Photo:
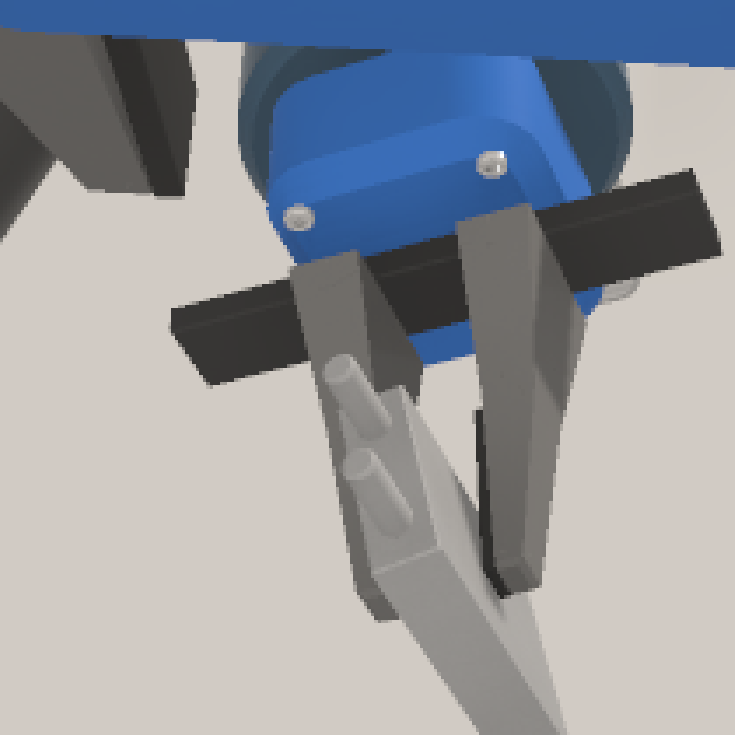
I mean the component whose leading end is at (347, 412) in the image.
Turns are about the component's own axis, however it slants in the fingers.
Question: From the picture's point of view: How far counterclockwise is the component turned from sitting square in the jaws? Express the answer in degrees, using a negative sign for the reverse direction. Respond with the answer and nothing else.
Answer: 10
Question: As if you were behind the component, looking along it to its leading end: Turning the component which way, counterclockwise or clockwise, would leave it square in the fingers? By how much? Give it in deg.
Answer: 10° counterclockwise
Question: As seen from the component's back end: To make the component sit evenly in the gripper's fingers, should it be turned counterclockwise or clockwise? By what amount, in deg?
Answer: 10° counterclockwise
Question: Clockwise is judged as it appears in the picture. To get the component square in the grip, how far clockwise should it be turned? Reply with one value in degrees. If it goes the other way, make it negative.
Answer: 10
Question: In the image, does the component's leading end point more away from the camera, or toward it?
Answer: toward
